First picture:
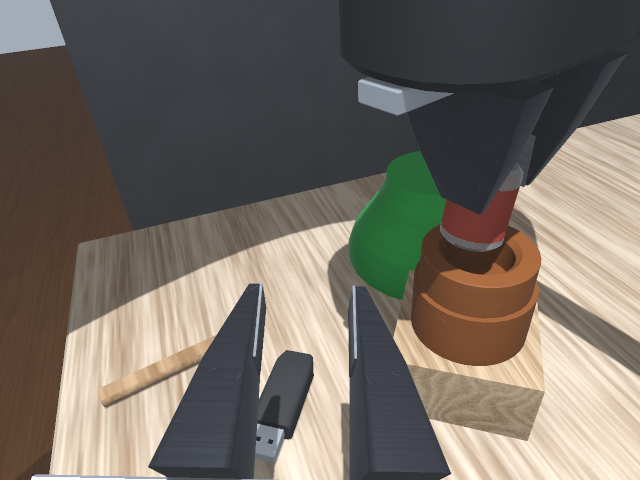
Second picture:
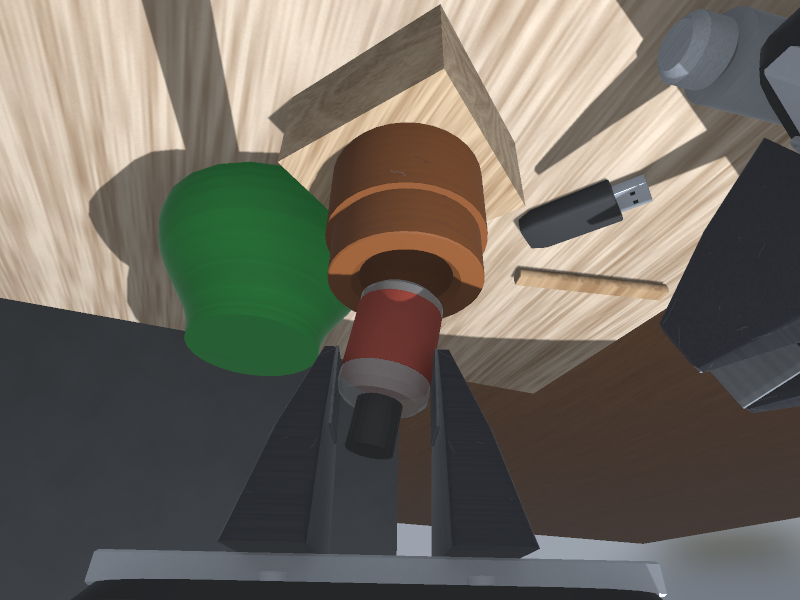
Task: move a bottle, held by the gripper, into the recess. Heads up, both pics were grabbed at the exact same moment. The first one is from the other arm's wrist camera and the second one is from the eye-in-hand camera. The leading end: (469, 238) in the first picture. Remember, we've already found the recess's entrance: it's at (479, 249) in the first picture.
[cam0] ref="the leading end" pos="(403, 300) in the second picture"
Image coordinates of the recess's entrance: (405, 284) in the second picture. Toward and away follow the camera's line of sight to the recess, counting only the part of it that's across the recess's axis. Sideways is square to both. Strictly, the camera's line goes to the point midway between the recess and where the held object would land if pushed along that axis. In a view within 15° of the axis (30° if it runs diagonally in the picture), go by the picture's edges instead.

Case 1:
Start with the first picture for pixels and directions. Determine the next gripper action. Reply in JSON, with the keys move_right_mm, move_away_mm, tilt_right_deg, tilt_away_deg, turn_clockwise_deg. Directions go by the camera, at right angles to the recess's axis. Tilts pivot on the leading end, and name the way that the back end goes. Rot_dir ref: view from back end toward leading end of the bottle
{"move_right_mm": 4.1, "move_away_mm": -3.1, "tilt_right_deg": -5, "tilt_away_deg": -9, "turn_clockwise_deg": 0}
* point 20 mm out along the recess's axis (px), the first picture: (487, 203)
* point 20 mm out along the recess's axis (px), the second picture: (404, 349)
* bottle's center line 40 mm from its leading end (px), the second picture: (371, 439)
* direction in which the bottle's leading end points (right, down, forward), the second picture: [0.19, -0.82, 0.54]
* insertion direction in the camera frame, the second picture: [0.02, -0.83, 0.55]
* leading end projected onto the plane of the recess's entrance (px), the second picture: (403, 294)
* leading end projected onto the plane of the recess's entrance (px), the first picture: (469, 242)

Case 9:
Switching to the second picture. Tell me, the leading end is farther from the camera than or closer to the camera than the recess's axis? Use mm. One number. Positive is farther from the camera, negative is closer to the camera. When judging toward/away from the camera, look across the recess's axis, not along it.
5.1
